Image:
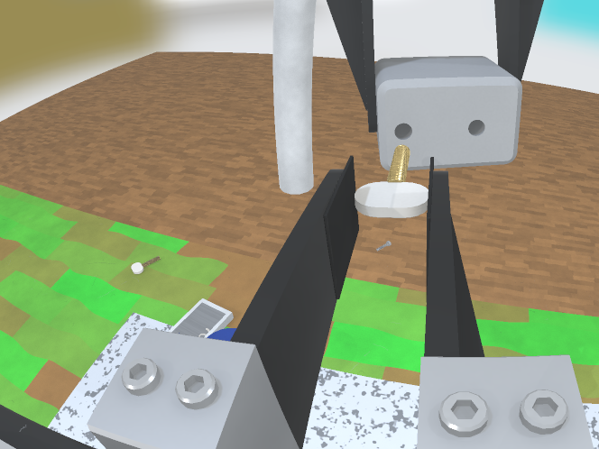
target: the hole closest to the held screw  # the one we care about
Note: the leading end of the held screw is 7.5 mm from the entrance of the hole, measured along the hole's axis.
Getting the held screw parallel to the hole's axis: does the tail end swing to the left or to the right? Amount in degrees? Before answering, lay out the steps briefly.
Tip at (402, 151)
30 mm back along its center line: (392, 199)
If it were straight, that would be at (414, 198)
The difference has a component of 21.4 px to the left
At about 4.04 px/mm, that's 21.4 / 4.04 = 5.3 mm
Its tail end leans asin(5.3 / 30) = 10° that way, so its tip points to the right
So: 10° right
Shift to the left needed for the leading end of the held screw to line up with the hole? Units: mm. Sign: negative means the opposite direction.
-1.9
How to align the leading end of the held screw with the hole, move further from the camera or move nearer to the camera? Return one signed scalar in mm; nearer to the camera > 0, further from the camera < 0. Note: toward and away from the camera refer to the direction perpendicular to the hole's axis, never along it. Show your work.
Tip at (402, 151), hole at (403, 131)
Gap along the axis ≈ 7.5 mm
Pushed straight in, it lands at (400, 142)
Its miss has a component of 10.1 px further from the camera
Scale that way ≈ 2.88 px/mm
Offset = 10.1 / 2.88 = 3.5 mm
So: +3.5
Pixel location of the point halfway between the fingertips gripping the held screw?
(392, 194)
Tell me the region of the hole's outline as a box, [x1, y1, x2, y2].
[394, 123, 412, 139]
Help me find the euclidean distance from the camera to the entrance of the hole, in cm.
14.1 cm
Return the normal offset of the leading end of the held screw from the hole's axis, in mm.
4.0
